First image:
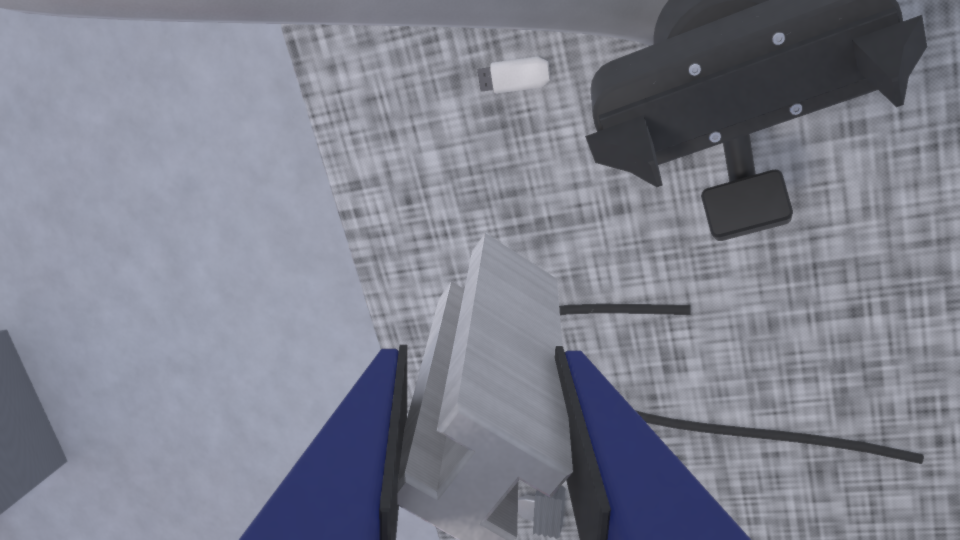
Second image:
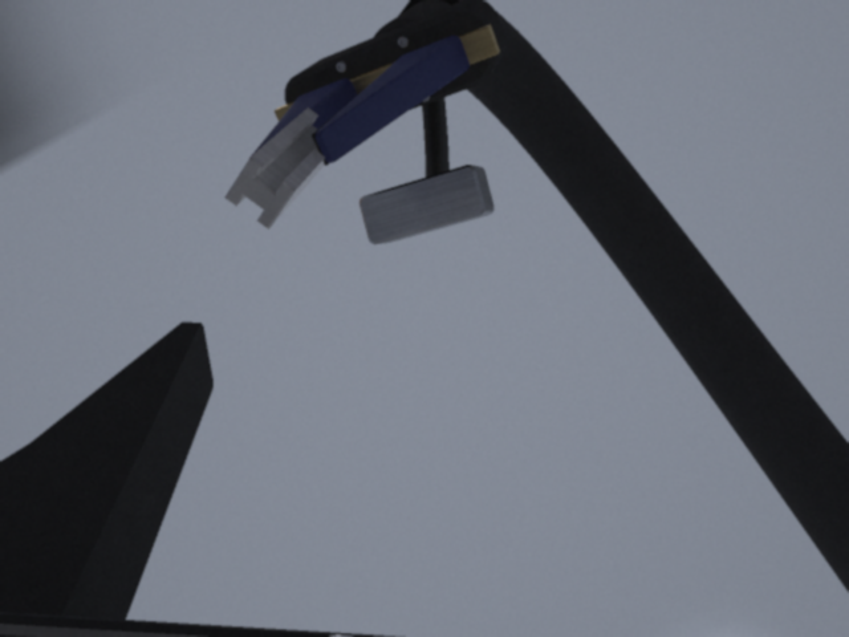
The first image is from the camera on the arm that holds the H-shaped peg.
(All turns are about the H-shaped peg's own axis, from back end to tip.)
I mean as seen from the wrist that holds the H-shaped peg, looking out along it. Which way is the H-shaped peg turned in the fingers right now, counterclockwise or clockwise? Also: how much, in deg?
clockwise, 31°
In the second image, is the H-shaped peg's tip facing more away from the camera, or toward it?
toward
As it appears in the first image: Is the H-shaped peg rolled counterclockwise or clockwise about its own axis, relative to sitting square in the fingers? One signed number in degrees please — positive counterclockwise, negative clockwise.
-31
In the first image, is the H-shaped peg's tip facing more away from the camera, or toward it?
away
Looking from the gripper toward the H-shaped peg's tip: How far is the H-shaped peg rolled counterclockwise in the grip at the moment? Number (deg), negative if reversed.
-31
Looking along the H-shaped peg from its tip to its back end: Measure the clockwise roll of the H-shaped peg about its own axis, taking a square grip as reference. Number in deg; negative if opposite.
-31
